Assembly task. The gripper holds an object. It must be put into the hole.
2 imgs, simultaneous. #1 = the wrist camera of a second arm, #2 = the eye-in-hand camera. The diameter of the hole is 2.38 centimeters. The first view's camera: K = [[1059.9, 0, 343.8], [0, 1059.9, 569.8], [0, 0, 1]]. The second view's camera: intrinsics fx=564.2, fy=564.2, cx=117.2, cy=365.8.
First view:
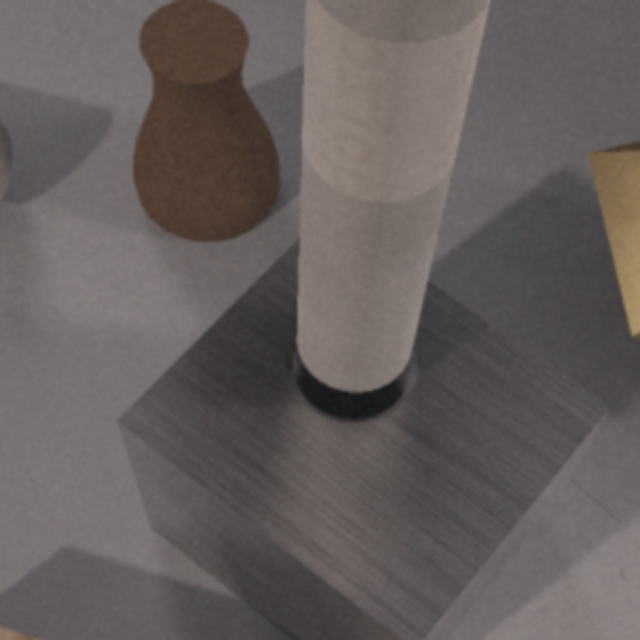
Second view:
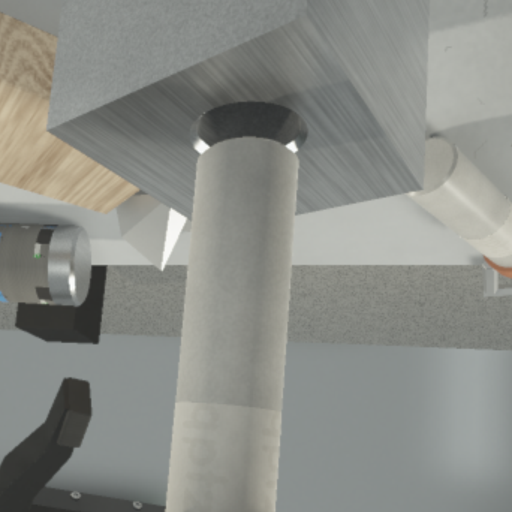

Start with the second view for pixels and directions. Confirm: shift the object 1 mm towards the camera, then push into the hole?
Not yet. That move goes the wrong way. Shift the object 1 mm away from the camera. Then guide it straight in.
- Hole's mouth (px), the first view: [352, 363]
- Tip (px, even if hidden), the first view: [354, 342]
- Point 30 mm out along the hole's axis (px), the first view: [362, 275]
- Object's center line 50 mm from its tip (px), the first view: [375, 171]
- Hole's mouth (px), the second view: [247, 136]
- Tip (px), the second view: [247, 160]
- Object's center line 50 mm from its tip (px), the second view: [230, 374]
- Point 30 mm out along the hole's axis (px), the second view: [237, 259]
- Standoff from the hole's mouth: 6 mm
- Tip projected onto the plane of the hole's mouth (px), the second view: [249, 134]
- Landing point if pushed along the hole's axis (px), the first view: [352, 360]
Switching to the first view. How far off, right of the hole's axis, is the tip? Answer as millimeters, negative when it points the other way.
0
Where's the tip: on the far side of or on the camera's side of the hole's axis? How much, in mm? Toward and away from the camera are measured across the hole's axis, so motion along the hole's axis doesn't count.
Far side, 1 mm
